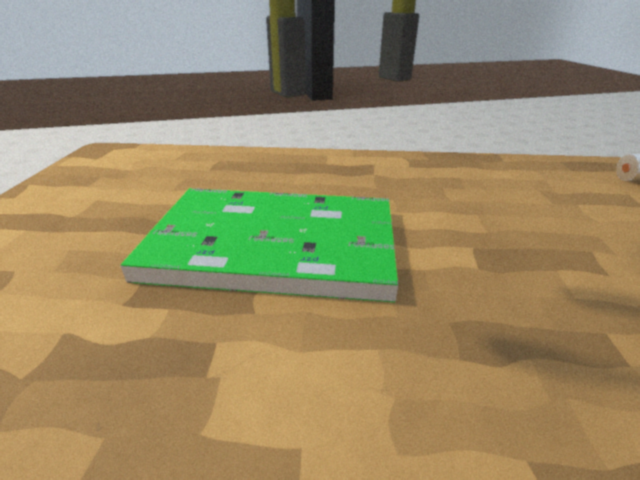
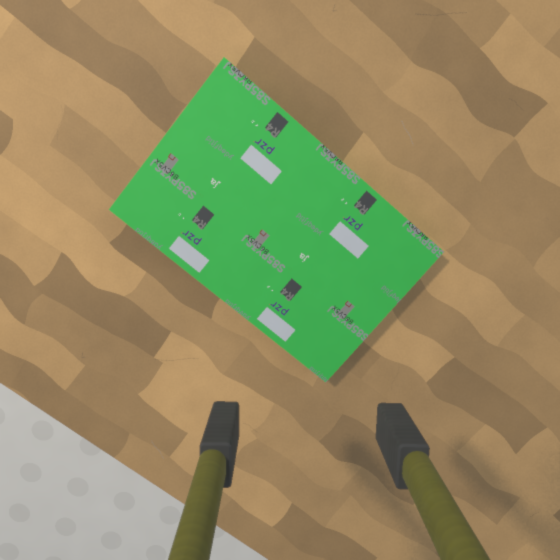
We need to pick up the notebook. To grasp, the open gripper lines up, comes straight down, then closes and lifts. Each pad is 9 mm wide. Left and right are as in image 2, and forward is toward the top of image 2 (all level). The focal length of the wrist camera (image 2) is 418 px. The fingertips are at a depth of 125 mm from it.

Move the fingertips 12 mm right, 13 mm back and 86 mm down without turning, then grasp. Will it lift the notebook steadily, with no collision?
No.

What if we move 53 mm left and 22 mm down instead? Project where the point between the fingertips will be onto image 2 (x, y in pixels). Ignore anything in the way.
[152, 389]

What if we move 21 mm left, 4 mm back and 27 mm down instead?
[244, 392]

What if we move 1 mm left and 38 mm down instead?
[299, 370]

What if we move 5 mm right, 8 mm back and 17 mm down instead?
[318, 417]
